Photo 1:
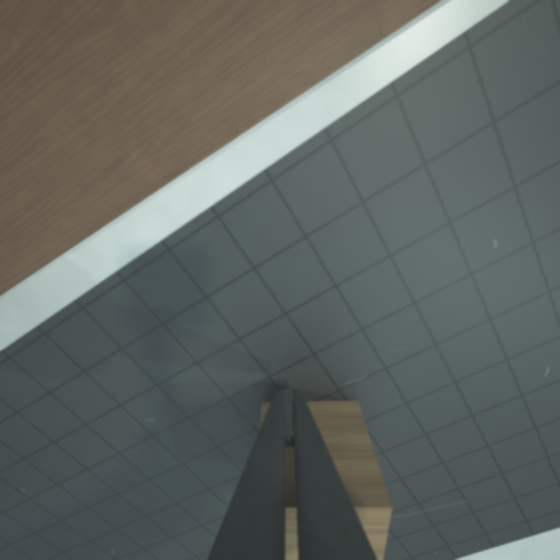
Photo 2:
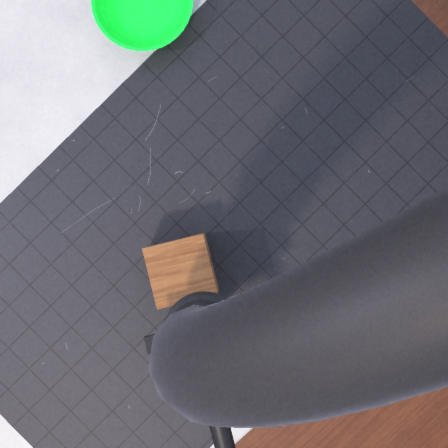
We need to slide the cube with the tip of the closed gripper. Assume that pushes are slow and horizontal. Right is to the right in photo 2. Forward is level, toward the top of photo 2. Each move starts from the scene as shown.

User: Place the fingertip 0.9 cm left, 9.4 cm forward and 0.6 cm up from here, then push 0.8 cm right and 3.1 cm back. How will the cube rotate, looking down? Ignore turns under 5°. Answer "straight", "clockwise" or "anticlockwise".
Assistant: clockwise

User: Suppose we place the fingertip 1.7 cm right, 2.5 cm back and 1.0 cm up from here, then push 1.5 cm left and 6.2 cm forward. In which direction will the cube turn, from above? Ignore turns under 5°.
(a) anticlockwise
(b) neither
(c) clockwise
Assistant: a

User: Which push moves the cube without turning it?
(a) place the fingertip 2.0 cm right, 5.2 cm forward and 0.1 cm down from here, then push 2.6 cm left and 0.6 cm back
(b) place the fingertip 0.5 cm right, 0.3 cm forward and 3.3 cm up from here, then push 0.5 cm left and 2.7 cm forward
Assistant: (a)

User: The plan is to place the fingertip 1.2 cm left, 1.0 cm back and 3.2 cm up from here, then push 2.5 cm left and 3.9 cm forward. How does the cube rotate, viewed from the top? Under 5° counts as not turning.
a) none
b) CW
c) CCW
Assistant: b

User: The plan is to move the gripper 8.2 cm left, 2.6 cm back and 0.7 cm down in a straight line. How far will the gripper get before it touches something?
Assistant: All the way

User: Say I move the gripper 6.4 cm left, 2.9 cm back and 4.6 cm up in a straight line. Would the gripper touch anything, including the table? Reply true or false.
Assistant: false
